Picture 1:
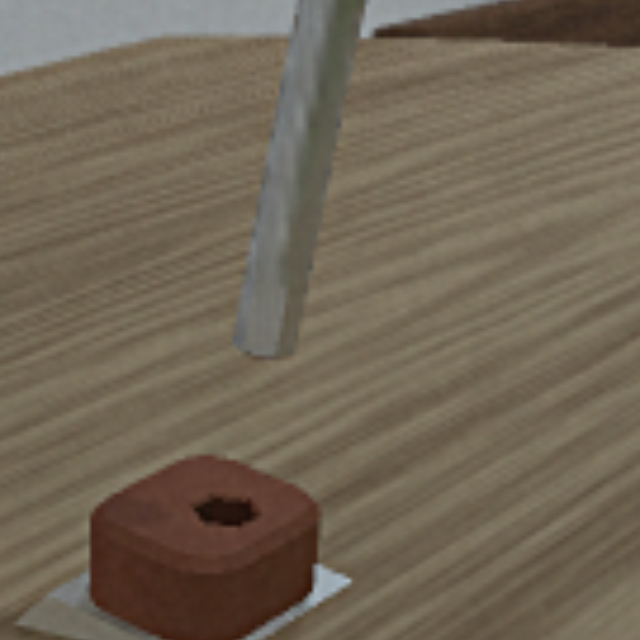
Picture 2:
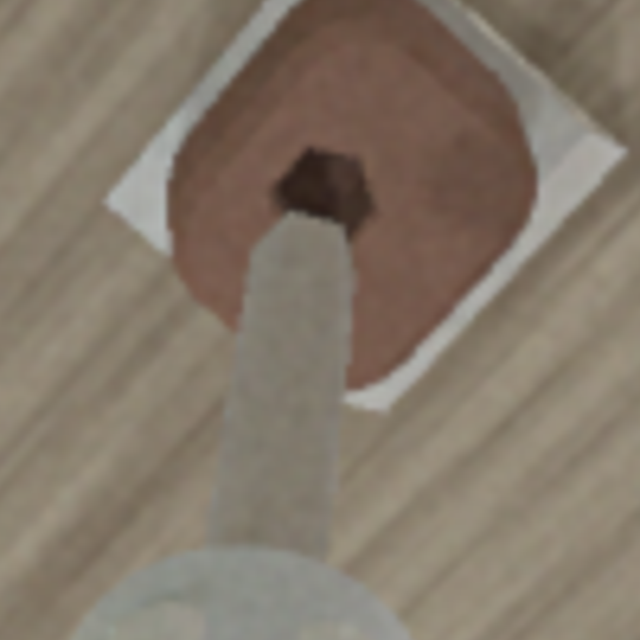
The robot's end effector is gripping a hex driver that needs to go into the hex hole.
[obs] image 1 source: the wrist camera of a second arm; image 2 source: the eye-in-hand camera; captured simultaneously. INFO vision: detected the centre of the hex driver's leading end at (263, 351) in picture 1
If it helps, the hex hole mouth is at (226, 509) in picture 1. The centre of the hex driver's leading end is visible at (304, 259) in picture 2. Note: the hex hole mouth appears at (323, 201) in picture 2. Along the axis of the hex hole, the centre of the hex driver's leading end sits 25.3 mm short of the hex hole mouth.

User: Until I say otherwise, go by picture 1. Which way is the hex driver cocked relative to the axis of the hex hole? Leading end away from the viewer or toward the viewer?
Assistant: toward
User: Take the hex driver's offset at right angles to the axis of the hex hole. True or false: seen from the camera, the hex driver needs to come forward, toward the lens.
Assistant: False
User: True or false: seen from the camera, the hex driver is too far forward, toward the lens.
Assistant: True
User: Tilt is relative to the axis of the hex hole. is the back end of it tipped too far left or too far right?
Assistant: right
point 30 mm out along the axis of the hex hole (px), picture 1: (241, 302)
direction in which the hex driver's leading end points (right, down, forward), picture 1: [-0.23, 0.85, 0.47]
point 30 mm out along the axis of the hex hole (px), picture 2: (343, 341)
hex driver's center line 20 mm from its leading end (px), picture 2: (287, 387)
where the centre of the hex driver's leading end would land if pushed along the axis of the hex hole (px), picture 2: (290, 146)
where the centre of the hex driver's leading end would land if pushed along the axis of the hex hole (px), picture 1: (249, 526)
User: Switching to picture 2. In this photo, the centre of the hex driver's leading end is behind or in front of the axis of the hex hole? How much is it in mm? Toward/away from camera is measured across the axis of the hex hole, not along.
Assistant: 4.9 mm in front
